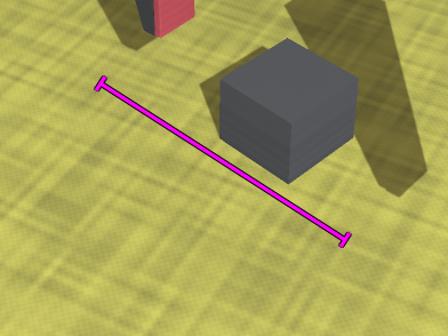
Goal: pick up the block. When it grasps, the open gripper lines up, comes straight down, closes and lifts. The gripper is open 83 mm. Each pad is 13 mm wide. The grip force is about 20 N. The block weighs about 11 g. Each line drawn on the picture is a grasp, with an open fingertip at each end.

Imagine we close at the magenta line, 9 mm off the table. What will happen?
The fingers miss it, and close on air.
